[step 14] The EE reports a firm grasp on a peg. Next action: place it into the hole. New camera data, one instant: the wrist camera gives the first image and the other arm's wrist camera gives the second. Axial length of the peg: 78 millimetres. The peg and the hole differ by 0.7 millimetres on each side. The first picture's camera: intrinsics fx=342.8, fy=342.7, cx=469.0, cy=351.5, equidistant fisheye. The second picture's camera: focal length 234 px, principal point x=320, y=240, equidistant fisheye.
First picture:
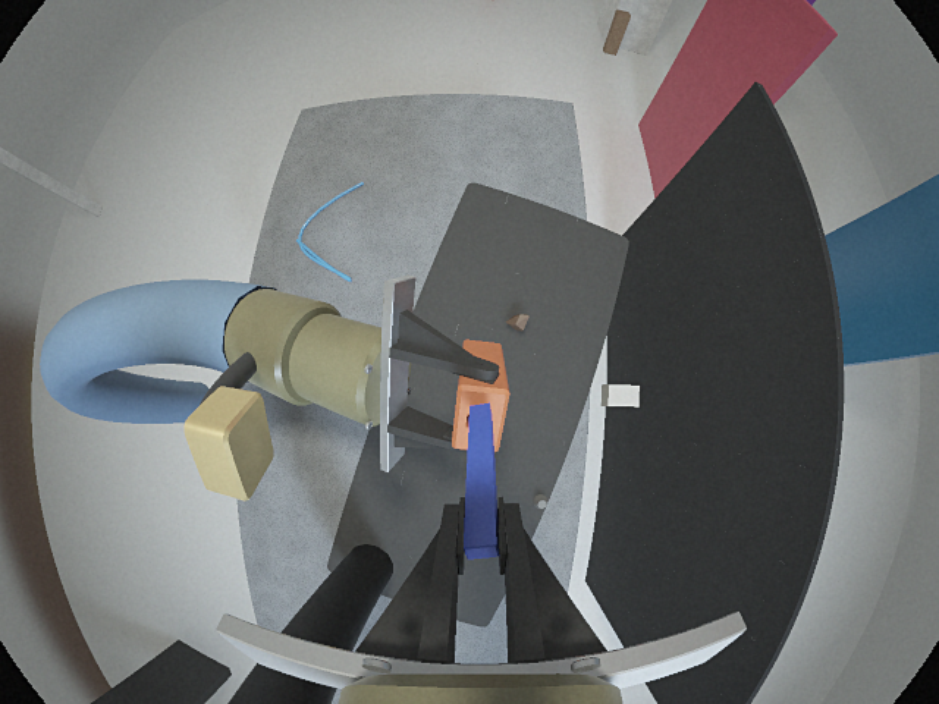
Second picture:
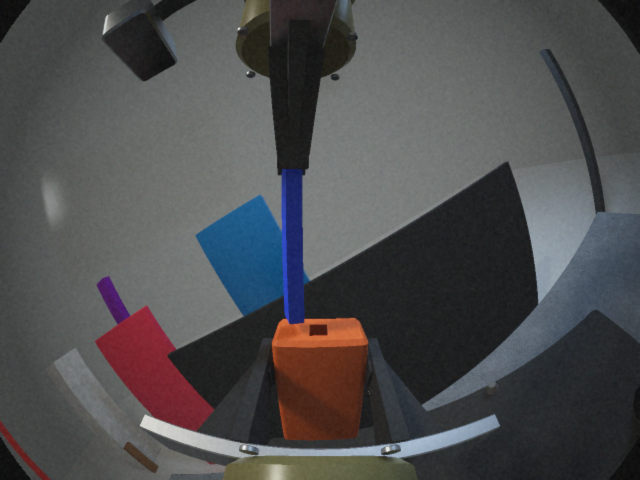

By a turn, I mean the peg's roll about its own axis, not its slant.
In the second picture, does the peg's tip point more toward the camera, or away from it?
Away

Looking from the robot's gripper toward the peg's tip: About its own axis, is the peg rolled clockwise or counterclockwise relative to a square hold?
Counterclockwise
